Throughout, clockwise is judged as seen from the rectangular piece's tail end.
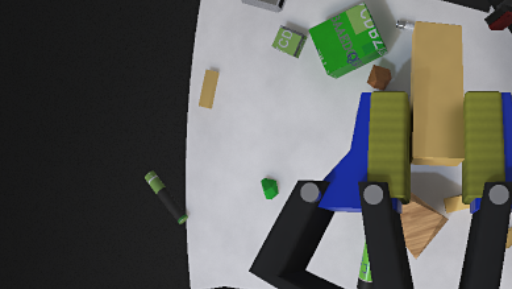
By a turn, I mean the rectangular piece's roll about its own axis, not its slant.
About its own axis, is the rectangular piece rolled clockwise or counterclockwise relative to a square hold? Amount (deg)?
Clockwise, 10°
